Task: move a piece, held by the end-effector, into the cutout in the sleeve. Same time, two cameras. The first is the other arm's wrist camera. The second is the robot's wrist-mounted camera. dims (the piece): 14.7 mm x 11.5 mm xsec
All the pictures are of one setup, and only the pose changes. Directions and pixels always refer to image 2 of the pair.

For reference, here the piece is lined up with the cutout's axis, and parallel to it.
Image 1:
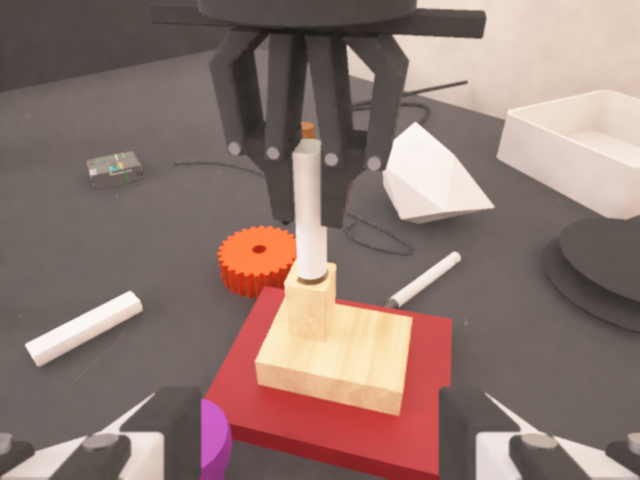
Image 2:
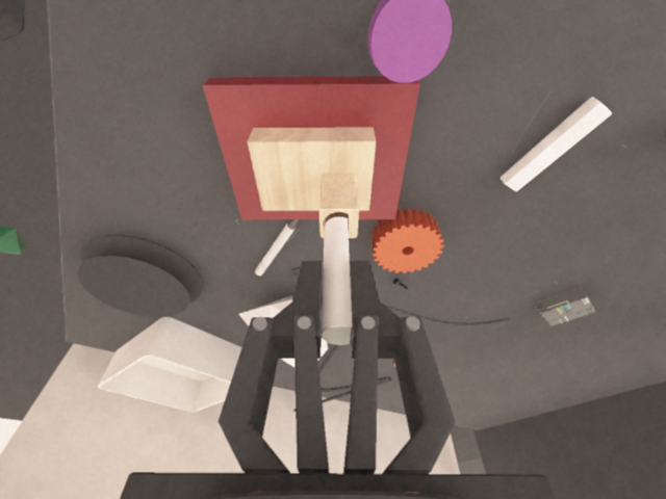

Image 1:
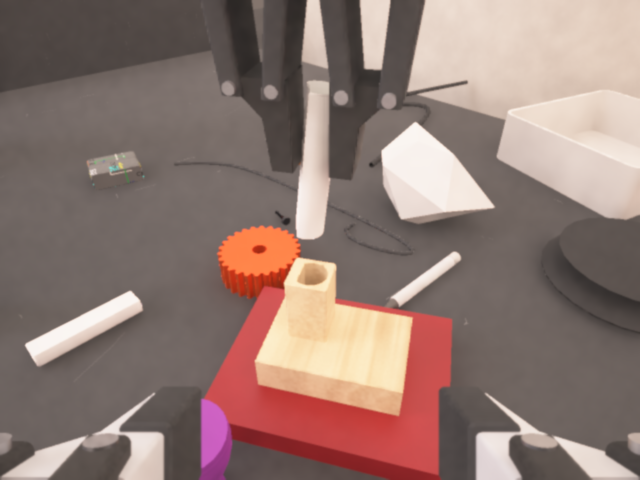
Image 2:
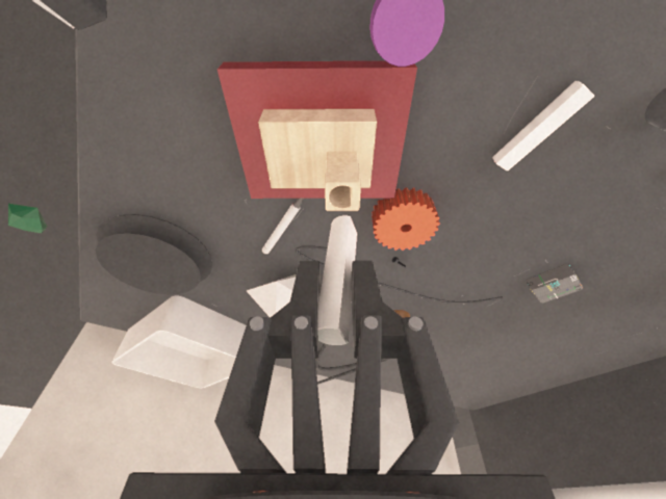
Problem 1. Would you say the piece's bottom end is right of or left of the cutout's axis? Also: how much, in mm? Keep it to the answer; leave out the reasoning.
right, 1.2 mm

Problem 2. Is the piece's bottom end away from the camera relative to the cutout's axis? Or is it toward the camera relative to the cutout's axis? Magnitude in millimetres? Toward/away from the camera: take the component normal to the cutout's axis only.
toward, 1.2 mm
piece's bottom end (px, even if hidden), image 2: (345, 225)
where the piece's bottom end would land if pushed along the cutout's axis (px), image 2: (344, 195)
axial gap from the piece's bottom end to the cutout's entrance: 25.4 mm

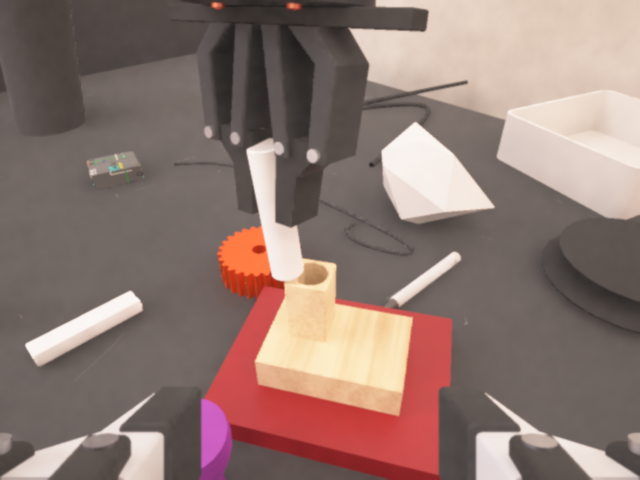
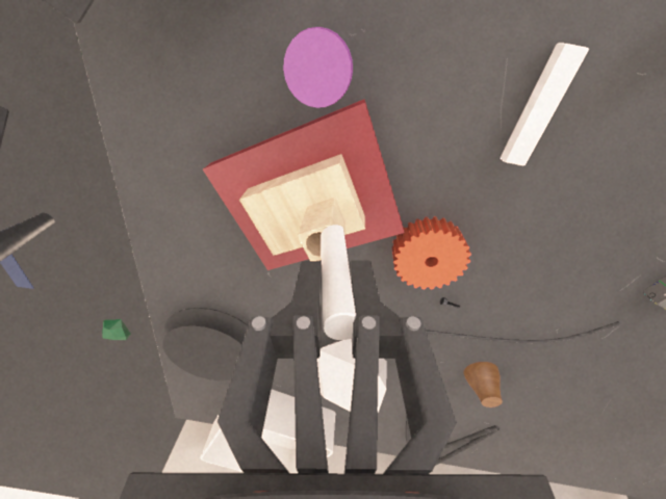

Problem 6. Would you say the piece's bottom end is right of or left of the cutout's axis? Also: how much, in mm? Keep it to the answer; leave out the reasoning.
right, 6.8 mm

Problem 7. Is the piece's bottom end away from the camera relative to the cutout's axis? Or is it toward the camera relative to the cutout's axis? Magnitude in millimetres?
toward, 8.1 mm
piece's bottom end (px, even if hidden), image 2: (334, 236)
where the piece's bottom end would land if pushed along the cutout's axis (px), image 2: (335, 234)
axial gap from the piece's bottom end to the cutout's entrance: 1.8 mm

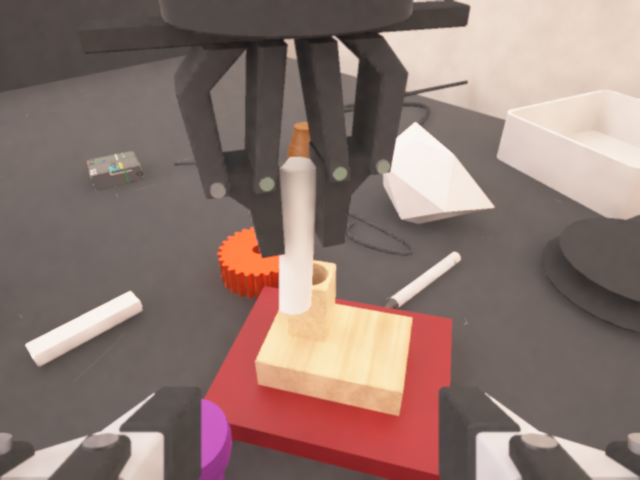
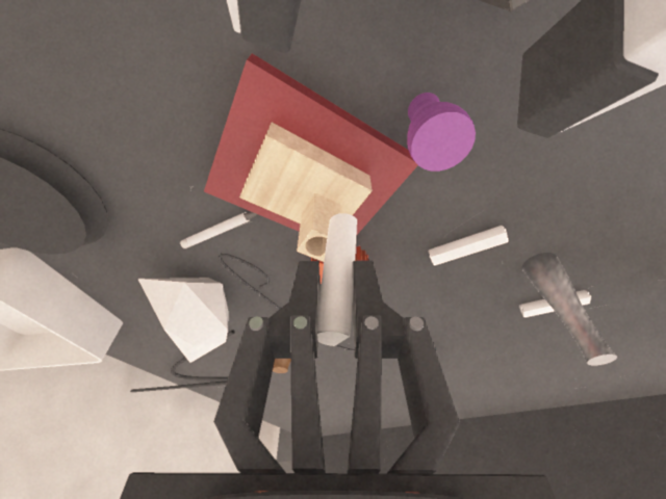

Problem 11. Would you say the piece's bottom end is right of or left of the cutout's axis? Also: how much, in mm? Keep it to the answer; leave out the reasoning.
right, 12.8 mm

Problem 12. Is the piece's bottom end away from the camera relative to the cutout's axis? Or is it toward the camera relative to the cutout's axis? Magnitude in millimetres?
toward, 21.9 mm
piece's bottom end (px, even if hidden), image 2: (343, 223)
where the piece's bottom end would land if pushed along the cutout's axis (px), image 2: (343, 217)
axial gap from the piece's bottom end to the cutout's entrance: 4.2 mm

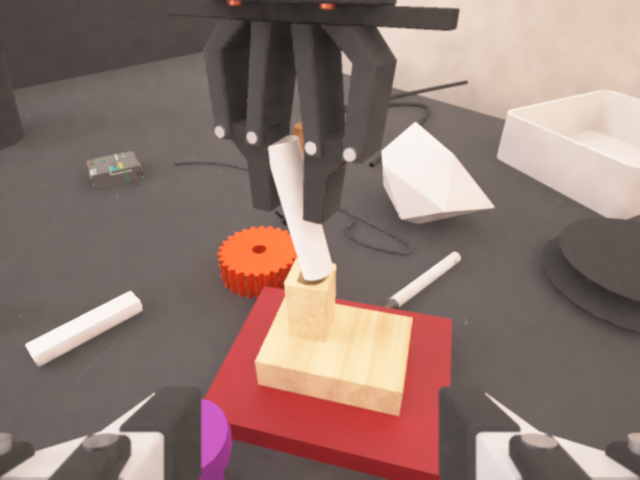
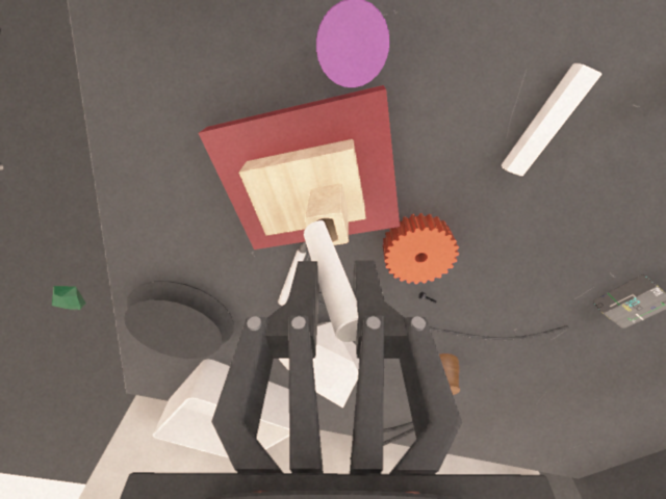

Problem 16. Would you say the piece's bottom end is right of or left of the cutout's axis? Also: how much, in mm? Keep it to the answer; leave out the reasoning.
left, 4.6 mm

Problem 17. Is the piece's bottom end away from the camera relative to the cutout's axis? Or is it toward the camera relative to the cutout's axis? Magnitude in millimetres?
toward, 1.4 mm
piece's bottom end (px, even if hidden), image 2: (317, 232)
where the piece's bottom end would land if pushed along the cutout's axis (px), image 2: (318, 228)
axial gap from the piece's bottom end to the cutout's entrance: 3.9 mm
